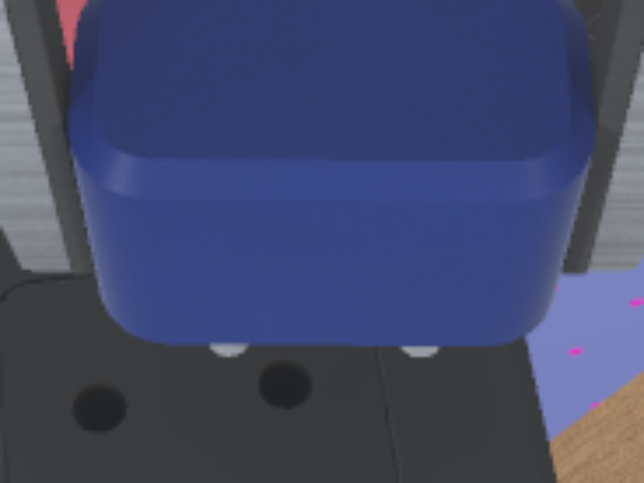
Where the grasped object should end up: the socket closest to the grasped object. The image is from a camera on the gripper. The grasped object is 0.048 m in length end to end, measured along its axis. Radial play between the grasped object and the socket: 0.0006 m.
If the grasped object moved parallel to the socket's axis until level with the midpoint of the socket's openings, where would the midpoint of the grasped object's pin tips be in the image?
(324, 367)

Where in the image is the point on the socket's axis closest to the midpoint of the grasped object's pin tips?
(188, 368)

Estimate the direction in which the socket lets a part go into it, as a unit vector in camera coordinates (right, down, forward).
[0.00, 0.48, 0.88]

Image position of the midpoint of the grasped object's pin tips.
(324, 339)

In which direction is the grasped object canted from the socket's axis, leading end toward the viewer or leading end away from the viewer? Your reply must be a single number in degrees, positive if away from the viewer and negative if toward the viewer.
1

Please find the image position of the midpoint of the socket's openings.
(192, 395)

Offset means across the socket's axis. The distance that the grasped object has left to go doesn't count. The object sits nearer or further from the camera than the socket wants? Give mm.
Further, 2.1 mm.

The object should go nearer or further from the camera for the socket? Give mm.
Nearer, 2.1 mm.

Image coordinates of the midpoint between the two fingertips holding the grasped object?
(329, 247)

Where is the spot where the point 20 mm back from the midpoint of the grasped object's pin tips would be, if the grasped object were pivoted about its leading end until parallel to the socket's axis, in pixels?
(324, 237)

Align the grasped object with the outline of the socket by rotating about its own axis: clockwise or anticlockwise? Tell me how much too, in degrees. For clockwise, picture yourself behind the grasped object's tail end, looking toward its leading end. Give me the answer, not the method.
8° anticlockwise

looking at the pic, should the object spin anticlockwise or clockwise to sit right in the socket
anticlockwise
